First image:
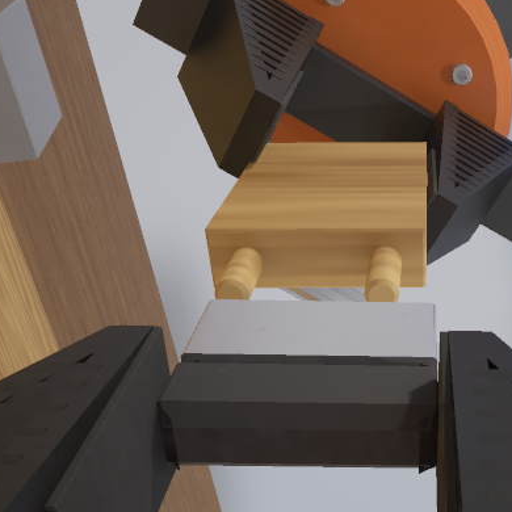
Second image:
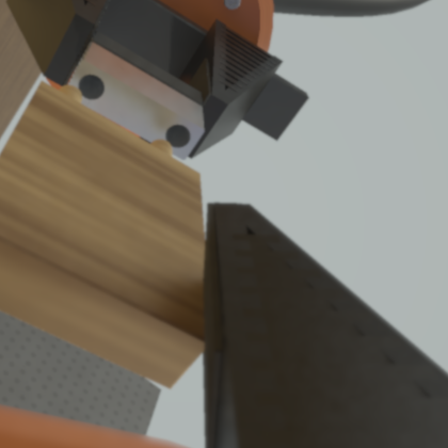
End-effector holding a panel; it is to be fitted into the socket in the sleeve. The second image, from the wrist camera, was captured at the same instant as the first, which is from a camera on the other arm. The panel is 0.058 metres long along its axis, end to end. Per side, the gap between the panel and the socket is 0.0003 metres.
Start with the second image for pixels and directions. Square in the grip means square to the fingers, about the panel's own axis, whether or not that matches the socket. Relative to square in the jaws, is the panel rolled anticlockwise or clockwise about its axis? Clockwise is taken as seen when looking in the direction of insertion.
clockwise
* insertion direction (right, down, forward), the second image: [0.00, -0.51, 0.86]
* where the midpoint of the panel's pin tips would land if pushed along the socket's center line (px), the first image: [299, 319]
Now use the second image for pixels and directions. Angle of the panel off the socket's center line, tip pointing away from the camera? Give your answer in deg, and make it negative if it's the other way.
0
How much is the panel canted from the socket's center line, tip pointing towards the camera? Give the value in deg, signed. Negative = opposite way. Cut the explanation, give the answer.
0
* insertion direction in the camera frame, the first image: [0.01, 0.51, -0.86]
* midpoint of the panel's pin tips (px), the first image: [306, 296]
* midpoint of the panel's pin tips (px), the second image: [116, 122]
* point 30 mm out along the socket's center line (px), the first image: [344, 237]
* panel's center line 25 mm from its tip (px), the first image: [327, 227]
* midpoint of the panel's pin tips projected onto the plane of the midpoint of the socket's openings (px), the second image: [119, 110]
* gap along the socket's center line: 6.5 mm
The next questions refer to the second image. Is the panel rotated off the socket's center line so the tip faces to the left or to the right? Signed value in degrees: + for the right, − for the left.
-1
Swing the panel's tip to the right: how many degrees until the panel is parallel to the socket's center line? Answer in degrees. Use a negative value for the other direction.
1
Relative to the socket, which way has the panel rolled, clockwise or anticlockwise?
clockwise
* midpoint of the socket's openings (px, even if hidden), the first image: [323, 329]
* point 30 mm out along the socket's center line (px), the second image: [123, 180]
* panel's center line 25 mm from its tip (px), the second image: [103, 182]
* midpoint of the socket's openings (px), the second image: [135, 112]
